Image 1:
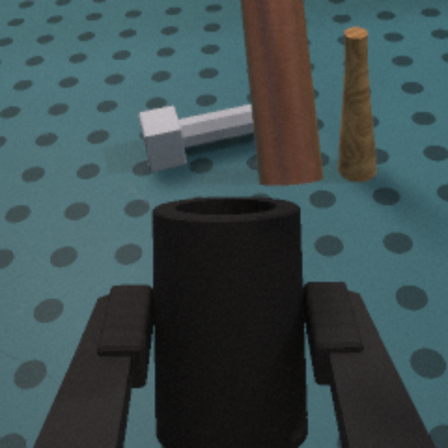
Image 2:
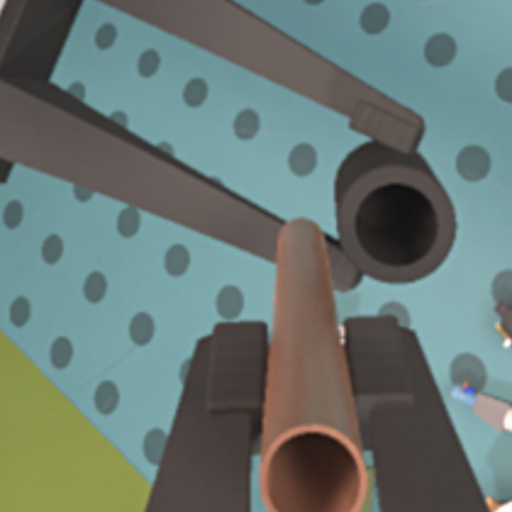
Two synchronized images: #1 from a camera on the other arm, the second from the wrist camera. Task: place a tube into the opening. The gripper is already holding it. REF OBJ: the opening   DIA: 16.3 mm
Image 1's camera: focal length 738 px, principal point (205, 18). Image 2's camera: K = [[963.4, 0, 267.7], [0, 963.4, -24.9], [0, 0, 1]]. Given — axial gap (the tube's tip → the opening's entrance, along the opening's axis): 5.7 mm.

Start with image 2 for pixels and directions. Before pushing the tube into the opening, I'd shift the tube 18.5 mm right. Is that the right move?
No. Tilt the tube's tail end 4 degrees down in the image, pivoting on its leading end. Then make that move, and push it straight in.
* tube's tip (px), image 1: (291, 180)
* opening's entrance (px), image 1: (226, 206)
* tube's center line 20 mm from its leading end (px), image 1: (275, 36)
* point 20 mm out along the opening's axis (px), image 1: (222, 80)
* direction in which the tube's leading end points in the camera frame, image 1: [0.10, 0.99, -0.10]
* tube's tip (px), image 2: (301, 241)
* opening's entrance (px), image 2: (396, 224)
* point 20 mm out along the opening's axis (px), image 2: (405, 252)
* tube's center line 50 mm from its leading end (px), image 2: (304, 308)
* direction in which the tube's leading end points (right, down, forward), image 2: [0.03, 0.09, 1.00]
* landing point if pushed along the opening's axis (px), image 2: (301, 233)
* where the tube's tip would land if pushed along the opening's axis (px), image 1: (292, 223)
